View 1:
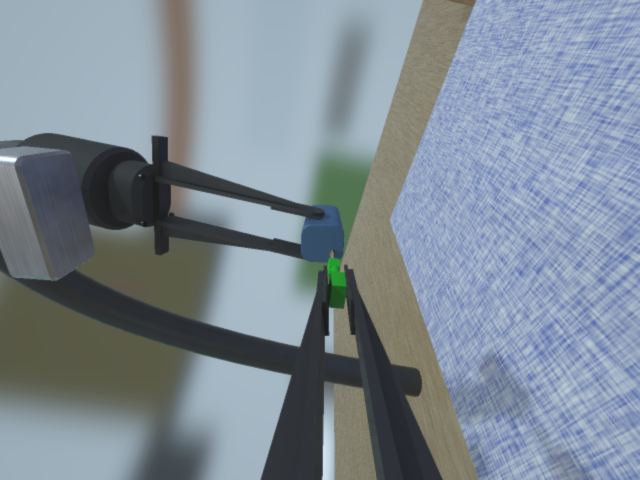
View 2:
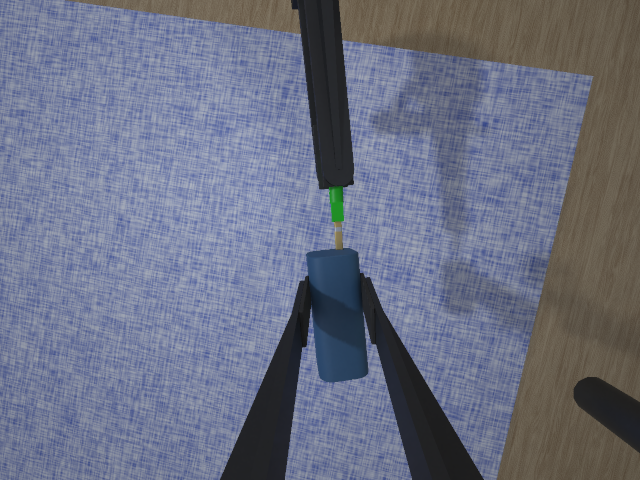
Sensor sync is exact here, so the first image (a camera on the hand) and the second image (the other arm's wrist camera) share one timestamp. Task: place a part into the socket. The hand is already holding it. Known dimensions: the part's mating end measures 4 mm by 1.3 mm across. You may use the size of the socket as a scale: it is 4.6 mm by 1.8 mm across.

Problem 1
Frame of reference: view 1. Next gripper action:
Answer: Swing the part's back end 3° toward the viewer, pivoting on its leading end. Twist it 5° anticlockwise, as seen from its back end. Move the part 0.8 mm to the right and 0.7 mm away from the viewer. Then slide it straight in.

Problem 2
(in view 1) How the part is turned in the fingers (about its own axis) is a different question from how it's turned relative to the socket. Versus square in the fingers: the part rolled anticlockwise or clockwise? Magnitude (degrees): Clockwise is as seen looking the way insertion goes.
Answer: Unclear from this view: somewhere between 20° clockwise and 17° anticlockwise. A closer look or another angle would help.
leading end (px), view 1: (331, 252)
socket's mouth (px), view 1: (333, 253)
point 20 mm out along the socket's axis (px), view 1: (334, 266)
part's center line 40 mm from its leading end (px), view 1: (336, 285)
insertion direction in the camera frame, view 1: [0.04, -0.30, 0.95]
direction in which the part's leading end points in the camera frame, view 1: [0.00, -0.33, 0.94]
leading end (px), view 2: (339, 249)
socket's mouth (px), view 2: (340, 249)
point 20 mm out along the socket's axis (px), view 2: (336, 212)
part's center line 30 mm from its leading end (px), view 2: (336, 193)
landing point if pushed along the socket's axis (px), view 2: (339, 249)
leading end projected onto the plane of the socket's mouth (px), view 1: (331, 252)
